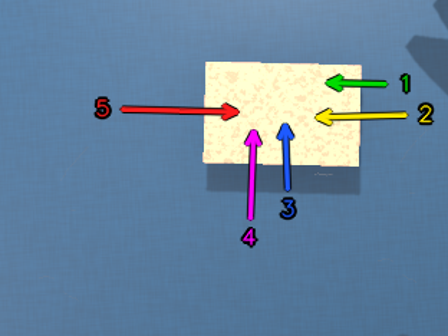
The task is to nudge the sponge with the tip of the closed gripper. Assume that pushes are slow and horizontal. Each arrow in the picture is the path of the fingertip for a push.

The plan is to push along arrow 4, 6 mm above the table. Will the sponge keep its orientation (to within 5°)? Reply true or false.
false
